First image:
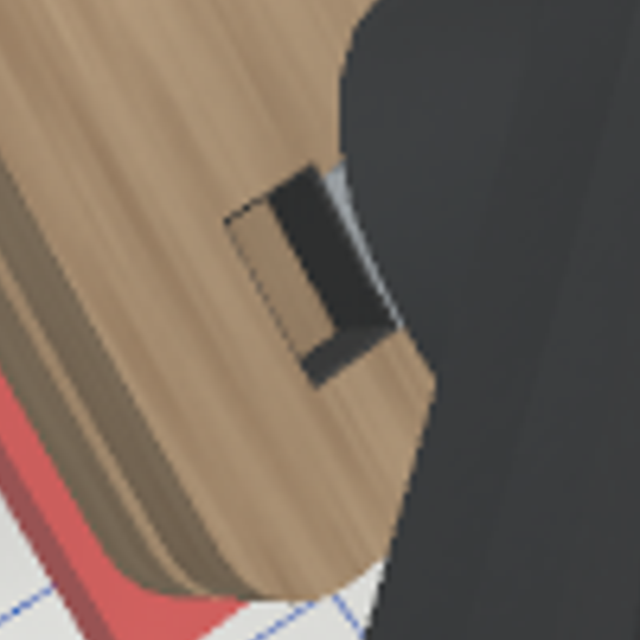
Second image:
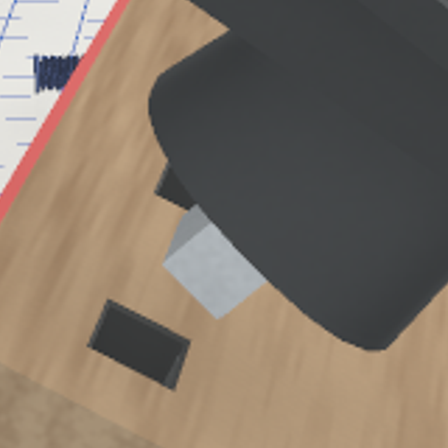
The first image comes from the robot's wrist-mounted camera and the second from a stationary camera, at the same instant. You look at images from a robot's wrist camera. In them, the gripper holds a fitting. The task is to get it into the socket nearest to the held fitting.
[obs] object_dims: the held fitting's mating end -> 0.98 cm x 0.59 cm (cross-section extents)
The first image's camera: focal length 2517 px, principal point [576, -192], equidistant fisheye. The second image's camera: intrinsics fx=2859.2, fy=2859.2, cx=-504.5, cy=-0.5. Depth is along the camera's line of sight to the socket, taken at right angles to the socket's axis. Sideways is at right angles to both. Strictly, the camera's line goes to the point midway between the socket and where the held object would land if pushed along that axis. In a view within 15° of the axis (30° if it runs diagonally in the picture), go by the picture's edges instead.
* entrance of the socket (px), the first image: [313, 275]
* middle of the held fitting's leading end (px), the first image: [384, 231]
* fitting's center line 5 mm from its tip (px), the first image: [458, 210]
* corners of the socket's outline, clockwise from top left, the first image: [230, 223], [311, 170], [394, 325], [315, 382]
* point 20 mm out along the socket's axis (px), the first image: [527, 241]
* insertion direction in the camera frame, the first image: [-0.62, 0.23, 0.75]
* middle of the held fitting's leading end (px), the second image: [197, 269]
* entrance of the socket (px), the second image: [140, 343]
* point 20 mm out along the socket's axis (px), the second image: [258, 121]
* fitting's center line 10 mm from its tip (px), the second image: [295, 188]
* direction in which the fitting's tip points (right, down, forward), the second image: [-0.62, 0.65, 0.44]
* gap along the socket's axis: 6.9 mm
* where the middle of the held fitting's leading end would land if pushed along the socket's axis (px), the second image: [157, 344]
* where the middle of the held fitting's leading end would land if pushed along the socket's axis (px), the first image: [316, 243]

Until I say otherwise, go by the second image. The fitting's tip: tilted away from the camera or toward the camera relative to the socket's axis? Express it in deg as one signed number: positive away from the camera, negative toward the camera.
+1.6

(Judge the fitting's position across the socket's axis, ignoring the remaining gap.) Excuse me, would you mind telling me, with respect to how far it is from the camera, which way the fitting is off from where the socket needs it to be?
Too far from the camera

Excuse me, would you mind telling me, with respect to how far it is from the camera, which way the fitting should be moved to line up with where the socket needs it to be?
Nearer the camera

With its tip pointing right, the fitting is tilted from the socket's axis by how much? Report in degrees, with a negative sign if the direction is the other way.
-20.3

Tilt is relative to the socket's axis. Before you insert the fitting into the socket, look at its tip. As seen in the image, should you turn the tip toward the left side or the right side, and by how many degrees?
The right side, 20.3 degrees

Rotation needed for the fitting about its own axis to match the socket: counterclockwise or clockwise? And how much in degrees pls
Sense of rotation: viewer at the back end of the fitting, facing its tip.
clockwise, 0.8 deg

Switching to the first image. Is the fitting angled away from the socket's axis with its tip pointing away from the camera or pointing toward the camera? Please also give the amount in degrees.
toward, 19.7 deg

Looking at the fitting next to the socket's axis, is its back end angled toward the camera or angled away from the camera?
away
